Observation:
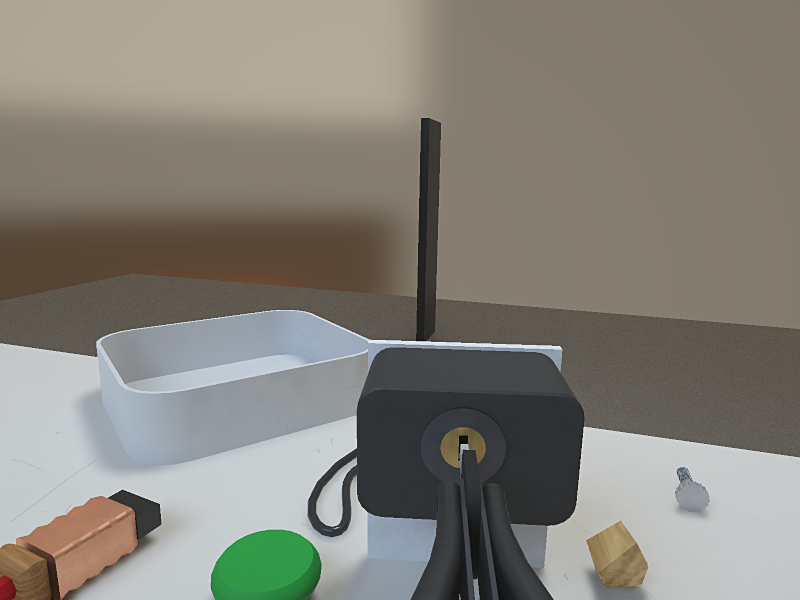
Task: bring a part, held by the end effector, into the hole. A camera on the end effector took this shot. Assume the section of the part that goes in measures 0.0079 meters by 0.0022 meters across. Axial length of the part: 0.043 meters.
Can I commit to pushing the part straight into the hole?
Yes. It's lined up and straight, so guide it straight in.
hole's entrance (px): (463, 448)
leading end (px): (463, 451)
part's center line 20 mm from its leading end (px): (466, 487)
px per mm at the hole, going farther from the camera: 3.0
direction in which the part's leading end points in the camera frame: [0.06, -0.22, 0.97]
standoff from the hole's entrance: 2.0 mm
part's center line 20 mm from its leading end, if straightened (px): (466, 487)
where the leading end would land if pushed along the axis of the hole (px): (463, 448)
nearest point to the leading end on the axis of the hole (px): (463, 451)
